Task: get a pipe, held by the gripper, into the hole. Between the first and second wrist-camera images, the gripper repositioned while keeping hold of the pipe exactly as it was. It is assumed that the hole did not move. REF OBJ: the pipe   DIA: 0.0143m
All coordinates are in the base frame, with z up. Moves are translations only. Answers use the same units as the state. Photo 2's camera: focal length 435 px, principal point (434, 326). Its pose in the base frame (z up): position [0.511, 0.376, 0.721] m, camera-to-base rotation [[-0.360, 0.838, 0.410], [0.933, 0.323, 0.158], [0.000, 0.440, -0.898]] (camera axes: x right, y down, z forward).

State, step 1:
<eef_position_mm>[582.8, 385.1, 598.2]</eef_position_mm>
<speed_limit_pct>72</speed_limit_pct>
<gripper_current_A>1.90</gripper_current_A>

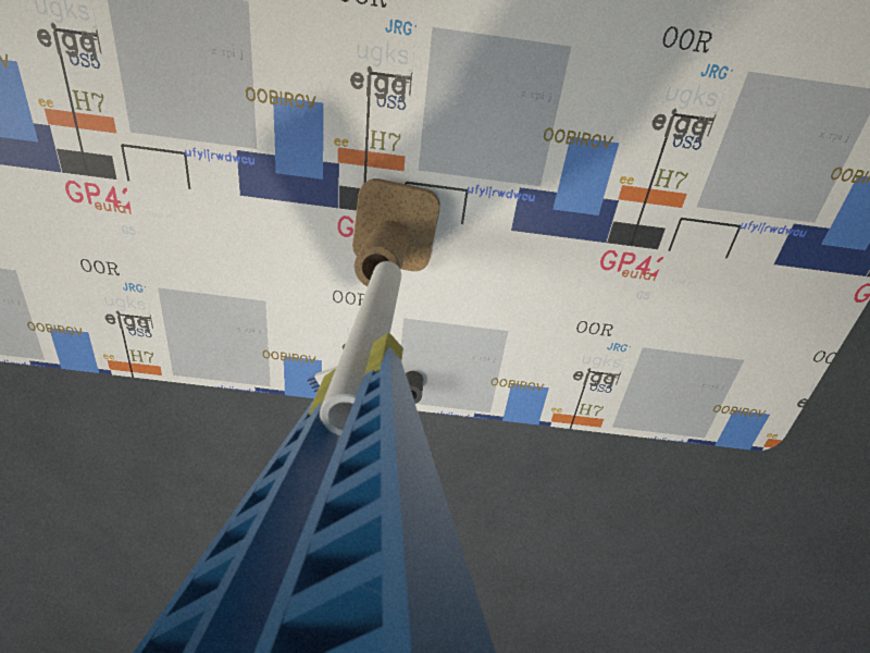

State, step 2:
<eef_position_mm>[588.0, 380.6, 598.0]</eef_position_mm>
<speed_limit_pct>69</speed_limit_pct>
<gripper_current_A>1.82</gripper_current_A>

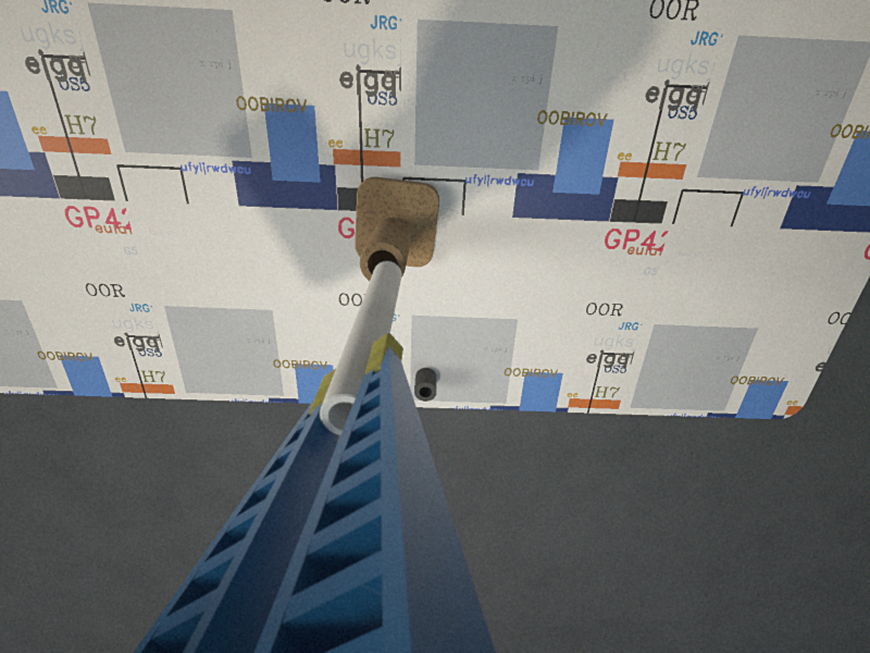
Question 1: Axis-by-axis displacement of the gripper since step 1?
[5.2, -4.5, -0.2]
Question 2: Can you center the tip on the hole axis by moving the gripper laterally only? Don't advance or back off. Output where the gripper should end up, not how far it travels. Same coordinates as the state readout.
[585.3, 376.6, 598.0]
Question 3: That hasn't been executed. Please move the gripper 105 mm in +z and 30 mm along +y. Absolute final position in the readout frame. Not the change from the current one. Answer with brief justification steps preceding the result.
Now at [588.0, 380.6, 598.0]
Move by [0.0, 30.0, 105.0]
x: 588.0 + 0.0 = 588.0
y: 380.6 + 30.0 = 410.6
z: 598.0 + 105.0 = 703.0
So: [588.0, 410.6, 703.0]
